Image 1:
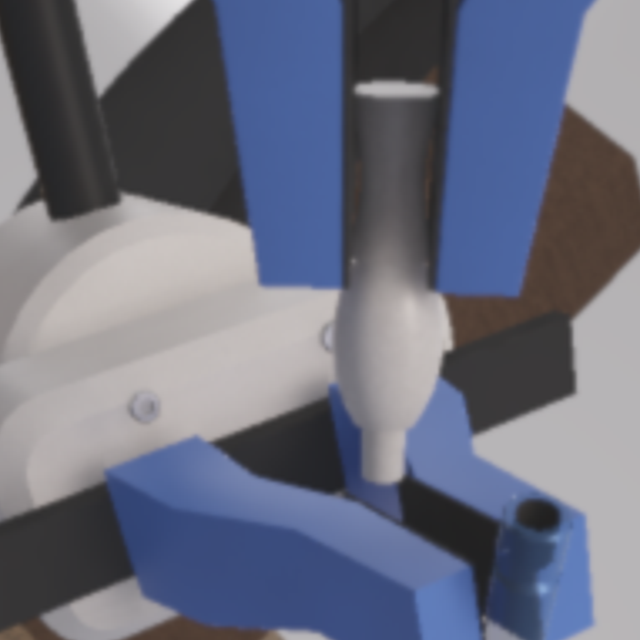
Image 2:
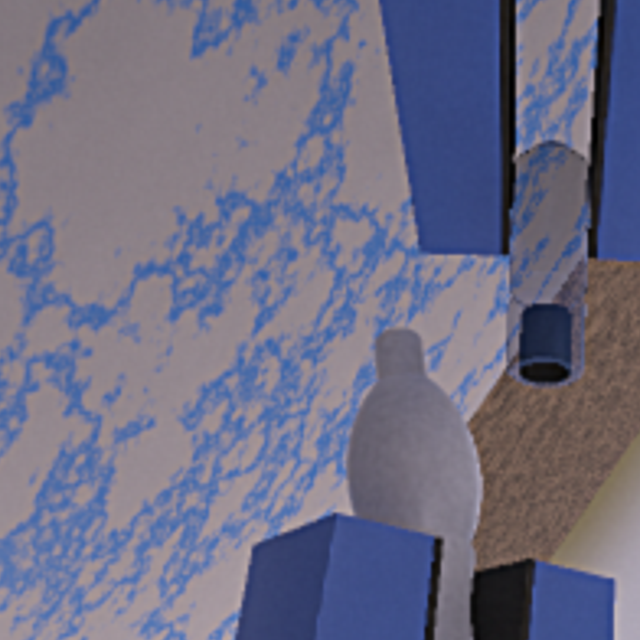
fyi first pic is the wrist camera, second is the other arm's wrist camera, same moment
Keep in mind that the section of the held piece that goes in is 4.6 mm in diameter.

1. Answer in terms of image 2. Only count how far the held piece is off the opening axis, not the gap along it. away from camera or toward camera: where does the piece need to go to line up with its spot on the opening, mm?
away from camera, 11 mm
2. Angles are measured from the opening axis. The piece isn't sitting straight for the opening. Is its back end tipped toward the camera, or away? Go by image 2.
Toward
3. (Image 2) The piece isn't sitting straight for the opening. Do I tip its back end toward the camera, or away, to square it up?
Away
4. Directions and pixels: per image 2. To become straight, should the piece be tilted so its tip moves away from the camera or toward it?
It should be tilted so its tip moves toward the camera.
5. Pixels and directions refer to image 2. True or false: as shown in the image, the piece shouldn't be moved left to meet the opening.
True
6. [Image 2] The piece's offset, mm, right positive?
-14 mm
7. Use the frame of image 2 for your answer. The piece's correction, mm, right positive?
14 mm
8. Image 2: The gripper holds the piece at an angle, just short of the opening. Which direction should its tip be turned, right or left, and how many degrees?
Right, 9 degrees
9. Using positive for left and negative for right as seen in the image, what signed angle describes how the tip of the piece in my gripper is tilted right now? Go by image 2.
9°
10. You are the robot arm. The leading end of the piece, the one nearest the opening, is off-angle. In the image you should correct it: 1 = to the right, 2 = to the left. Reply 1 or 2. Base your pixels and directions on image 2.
1
